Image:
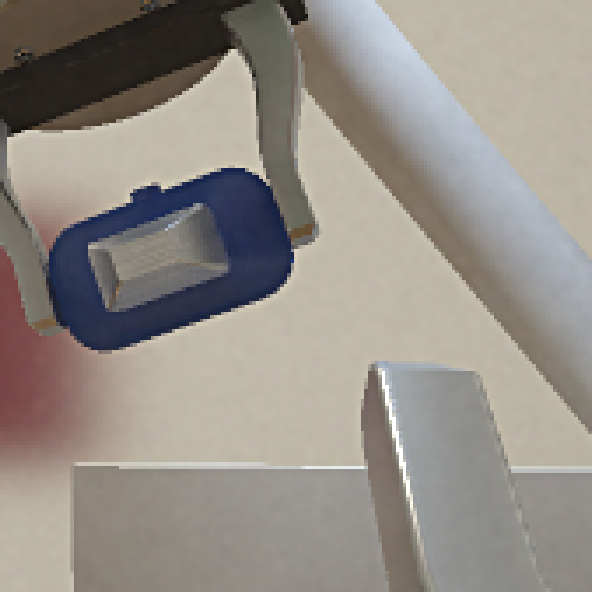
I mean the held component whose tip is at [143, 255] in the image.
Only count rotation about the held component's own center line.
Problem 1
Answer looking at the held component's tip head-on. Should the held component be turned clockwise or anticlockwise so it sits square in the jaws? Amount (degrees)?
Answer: 0°
